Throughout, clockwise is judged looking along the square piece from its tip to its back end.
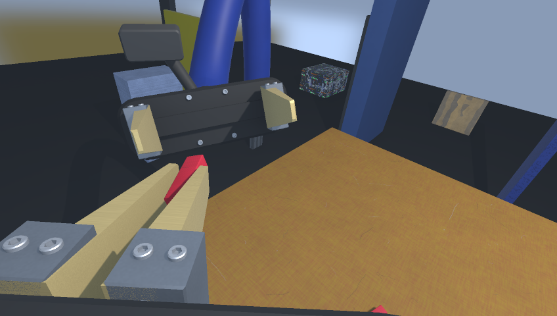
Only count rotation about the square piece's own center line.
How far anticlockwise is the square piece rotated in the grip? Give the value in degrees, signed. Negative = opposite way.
-15
